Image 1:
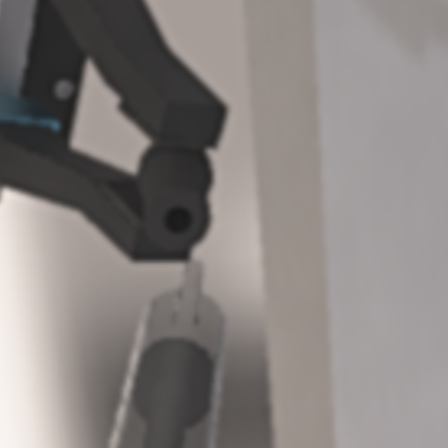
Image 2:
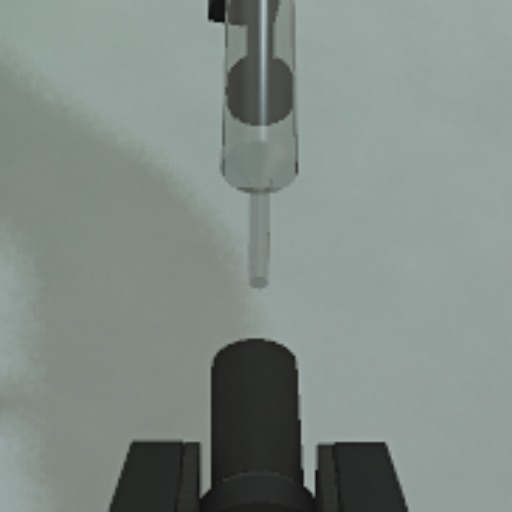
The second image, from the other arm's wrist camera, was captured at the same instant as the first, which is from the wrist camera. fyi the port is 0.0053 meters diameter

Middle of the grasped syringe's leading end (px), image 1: (194, 267)
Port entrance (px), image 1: (178, 220)
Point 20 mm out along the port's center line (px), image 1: (181, 261)
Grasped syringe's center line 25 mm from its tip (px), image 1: (183, 329)
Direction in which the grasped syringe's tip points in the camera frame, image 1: [0.10, -0.46, 0.88]
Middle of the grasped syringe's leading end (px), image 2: (259, 283)
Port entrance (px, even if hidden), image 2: (254, 364)
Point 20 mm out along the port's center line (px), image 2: (251, 264)
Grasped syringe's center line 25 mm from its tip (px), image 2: (259, 165)
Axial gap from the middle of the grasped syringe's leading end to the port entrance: 18.4 mm
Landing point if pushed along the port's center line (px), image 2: (262, 375)
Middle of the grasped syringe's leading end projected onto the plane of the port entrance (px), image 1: (191, 228)
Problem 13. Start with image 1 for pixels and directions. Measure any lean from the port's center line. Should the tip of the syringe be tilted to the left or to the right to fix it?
The tip should be tilted to the left.
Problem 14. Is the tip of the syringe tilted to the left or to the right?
The tip is tilted to the right.
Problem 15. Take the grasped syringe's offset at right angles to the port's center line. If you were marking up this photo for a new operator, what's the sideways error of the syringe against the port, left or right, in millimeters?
Right, 2.2 mm
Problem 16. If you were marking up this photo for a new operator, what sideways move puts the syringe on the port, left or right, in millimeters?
Left, 2.2 mm
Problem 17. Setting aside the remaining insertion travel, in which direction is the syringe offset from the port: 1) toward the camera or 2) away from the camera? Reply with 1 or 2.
2
